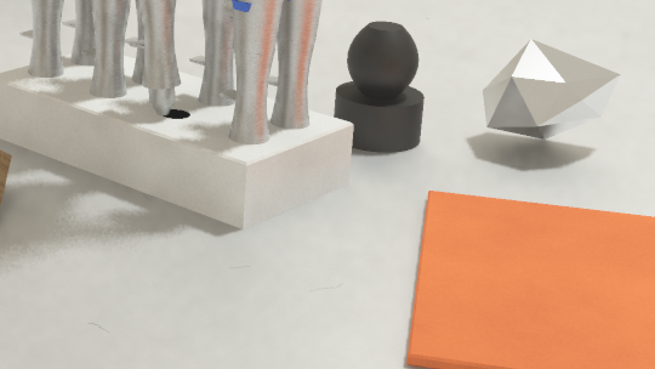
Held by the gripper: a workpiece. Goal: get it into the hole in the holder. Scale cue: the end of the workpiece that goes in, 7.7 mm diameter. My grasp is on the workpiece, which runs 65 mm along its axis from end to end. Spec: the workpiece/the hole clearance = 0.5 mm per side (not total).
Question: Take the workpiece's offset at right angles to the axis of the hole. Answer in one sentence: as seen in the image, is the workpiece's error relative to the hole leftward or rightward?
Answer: Its error is leftward.
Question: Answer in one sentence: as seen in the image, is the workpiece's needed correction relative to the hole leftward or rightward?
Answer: Its needed correction is rightward.
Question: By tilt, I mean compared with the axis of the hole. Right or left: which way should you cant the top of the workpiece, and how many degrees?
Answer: Right, 5.1 degrees
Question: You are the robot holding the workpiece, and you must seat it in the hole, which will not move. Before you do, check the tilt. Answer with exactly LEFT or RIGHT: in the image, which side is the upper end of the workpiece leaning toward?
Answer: LEFT
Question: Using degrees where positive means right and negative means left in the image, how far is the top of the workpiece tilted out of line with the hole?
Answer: -5.1°
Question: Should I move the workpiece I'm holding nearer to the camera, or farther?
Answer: I should move it farther.
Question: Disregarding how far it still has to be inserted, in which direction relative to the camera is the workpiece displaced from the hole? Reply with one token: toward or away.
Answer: toward
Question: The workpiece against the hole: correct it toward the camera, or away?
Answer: away
